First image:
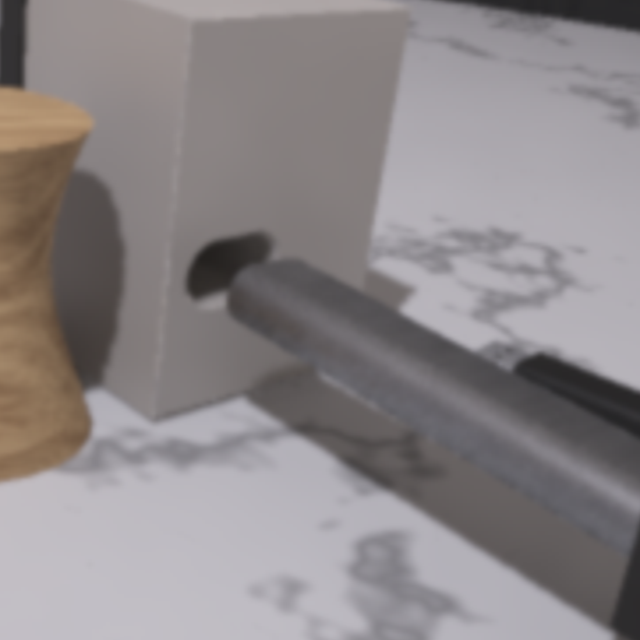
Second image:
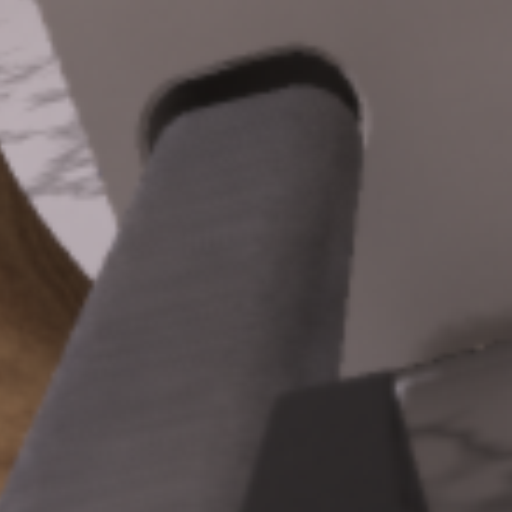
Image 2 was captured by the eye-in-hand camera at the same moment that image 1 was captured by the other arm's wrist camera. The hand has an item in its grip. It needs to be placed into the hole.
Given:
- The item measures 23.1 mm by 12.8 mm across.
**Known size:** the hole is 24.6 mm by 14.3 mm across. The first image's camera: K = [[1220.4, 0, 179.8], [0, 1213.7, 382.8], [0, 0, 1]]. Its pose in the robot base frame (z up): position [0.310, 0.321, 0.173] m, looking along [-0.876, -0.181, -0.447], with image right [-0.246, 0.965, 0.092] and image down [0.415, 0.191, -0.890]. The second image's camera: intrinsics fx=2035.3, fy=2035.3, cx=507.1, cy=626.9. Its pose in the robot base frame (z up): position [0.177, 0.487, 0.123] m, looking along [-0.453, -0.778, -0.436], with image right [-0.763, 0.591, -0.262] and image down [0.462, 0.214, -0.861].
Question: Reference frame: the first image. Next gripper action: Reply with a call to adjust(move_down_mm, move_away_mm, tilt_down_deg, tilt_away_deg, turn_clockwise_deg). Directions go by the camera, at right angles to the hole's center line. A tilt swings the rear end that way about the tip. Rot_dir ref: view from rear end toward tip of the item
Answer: adjust(-0.2, -1.5, -2, -1, -2)
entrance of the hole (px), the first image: (233, 270)
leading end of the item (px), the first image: (267, 289)
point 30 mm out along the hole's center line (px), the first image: (333, 321)
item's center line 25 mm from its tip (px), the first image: (353, 337)
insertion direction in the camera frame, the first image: [-0.63, -0.40, 0.67]
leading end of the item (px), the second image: (258, 156)
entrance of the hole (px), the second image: (253, 131)
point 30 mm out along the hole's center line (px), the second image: (224, 200)
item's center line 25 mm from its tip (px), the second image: (238, 227)
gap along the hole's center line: 9.7 mm
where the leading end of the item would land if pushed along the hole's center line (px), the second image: (266, 135)
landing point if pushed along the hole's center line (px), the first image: (237, 273)
